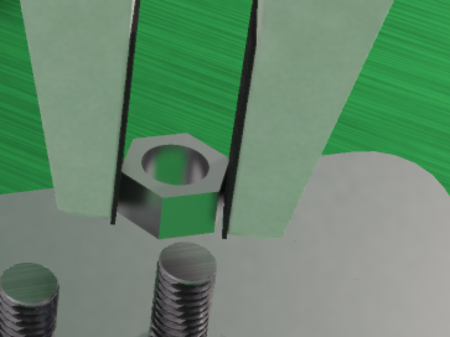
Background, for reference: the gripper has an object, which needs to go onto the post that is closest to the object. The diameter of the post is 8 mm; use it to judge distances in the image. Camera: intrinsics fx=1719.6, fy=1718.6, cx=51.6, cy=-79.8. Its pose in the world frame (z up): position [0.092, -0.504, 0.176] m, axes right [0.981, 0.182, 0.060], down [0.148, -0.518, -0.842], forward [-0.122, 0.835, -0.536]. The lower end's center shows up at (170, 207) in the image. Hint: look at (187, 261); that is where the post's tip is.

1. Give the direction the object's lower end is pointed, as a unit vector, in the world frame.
[0.02, -0.07, -1.00]
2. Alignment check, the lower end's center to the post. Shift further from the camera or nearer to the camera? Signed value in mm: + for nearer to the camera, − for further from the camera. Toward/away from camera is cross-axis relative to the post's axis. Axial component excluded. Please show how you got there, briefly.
Lower end at (170, 207), post at (187, 261)
Gap along the axis ≈ 7.1 mm
Pushed straight on, it lands at (165, 247)
Its miss has a component of 10.4 px further from the camera
Scale that way ≈ 5.26 px/mm
Offset = 10.4 / 5.26 = 2.0 mm
Final answer: 2.0
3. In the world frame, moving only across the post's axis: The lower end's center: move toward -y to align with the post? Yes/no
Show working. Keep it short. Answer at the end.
Move to the right ≈ 3.1 mm, along [1.00, 0.03, 0.00]
Move further from the camera ≈ -2.0 mm, along [-0.03, 1.00, 0.00]
y: 3.1 × 0.03 + -2.0 × 1.0 = -1.9 mm
Final answer: yes
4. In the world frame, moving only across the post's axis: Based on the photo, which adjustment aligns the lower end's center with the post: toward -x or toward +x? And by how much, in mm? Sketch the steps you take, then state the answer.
Move to the right ≈ 3.1 mm, along [1.00, 0.03, 0.00]
Move further from the camera ≈ -2.0 mm, along [-0.03, 1.00, 0.00]
x: 3.1 × 1.0 + -2.0 × -0.03 = 3.2 mm
Final answer: 3.2 mm +x
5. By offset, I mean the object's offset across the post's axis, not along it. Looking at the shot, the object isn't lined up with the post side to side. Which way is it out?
Left
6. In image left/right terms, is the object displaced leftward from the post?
Yes
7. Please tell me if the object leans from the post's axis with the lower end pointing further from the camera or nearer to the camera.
nearer
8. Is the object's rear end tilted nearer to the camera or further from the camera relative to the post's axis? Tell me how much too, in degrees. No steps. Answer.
4° further
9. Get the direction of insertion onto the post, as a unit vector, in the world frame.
[0.00, 0.00, -1.00]
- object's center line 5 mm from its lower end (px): (174, 175)
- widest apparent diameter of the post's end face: 59 px
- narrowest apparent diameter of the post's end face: 40 px
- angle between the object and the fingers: 4°
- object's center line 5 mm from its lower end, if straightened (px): (174, 177)
